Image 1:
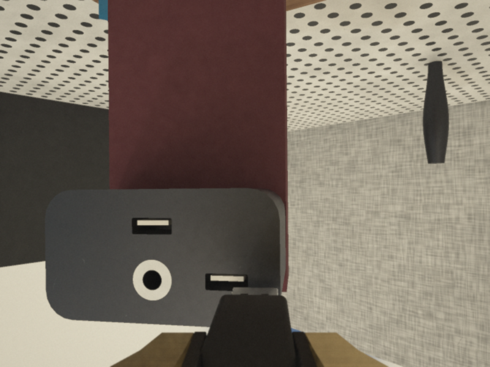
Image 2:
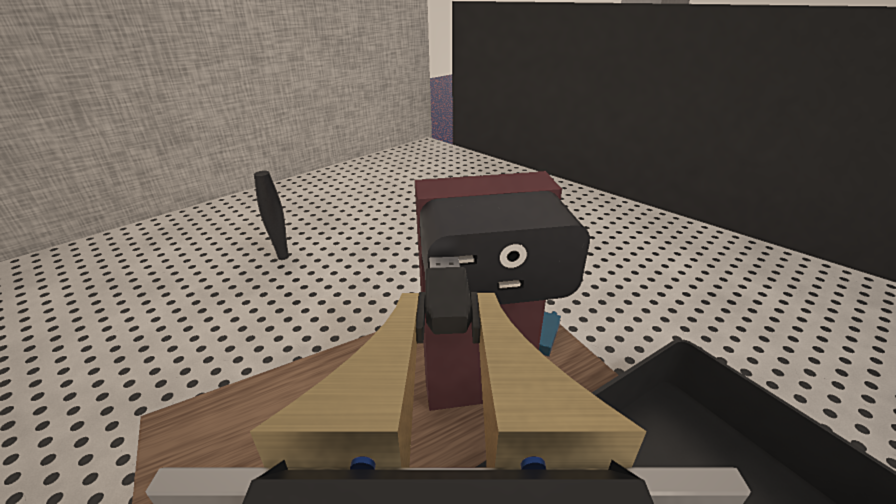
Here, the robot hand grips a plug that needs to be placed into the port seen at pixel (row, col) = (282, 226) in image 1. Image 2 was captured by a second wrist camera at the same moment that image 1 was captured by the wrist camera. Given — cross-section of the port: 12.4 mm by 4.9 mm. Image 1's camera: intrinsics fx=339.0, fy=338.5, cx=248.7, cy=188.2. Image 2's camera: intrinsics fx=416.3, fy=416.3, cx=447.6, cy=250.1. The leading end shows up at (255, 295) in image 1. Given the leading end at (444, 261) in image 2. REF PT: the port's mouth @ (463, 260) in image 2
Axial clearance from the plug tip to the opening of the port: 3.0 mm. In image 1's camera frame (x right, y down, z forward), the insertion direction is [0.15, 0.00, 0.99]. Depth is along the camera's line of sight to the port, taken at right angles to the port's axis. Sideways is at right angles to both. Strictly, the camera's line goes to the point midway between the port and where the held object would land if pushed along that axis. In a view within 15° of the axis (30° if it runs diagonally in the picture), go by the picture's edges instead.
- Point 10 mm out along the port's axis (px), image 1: (218, 293)
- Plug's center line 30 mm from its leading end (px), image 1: (249, 355)
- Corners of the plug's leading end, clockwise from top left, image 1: (233, 287), (277, 287), (277, 304), (233, 303)
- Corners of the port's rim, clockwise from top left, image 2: (448, 257), (477, 254), (477, 264), (448, 266)
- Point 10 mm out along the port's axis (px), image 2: (467, 274)
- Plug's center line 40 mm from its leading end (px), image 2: (449, 322)
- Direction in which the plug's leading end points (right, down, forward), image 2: [-0.05, -0.49, 0.87]
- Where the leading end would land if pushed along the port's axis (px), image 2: (443, 257)
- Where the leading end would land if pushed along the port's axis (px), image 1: (256, 292)
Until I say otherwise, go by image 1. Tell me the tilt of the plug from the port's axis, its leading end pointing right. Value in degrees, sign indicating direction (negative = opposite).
-6
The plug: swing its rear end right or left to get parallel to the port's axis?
Left
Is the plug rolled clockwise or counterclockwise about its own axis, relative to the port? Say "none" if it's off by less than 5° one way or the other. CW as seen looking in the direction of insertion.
none
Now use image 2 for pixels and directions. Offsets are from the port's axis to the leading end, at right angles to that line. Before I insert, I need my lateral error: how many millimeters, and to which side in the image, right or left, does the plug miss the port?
8 mm, left
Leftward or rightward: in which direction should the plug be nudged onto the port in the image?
Rightward
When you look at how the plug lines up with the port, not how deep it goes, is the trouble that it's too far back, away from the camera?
No
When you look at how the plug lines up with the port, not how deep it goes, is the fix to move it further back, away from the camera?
Yes
